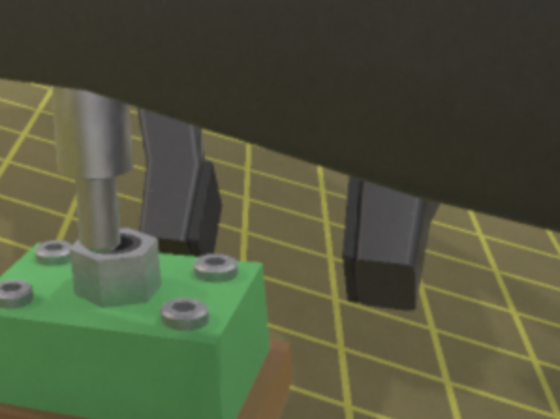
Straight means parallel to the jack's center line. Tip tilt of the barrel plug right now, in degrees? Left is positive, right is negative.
+2°
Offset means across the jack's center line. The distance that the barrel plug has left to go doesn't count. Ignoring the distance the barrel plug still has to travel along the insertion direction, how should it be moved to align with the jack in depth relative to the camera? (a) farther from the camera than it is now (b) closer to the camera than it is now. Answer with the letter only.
a
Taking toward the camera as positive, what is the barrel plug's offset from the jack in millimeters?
11.4 mm
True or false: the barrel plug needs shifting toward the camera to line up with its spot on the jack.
False
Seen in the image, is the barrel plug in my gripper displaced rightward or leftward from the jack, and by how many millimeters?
Leftward, 1.8 mm
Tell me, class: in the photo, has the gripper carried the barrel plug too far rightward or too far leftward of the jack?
It has carried it too far leftward.
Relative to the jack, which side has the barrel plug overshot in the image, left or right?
Left
